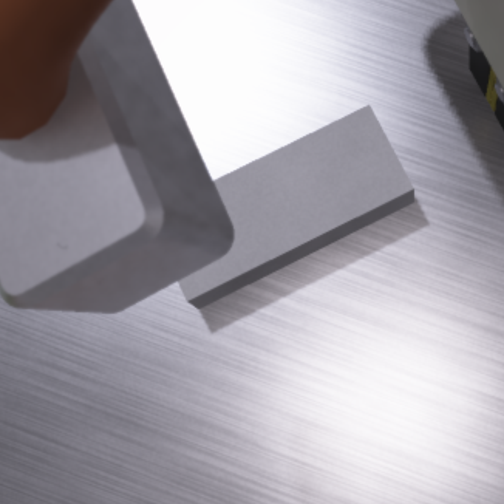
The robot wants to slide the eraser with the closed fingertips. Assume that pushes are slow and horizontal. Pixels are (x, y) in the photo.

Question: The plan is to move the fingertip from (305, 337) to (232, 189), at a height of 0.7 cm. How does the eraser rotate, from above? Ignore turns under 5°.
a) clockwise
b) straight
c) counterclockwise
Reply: a
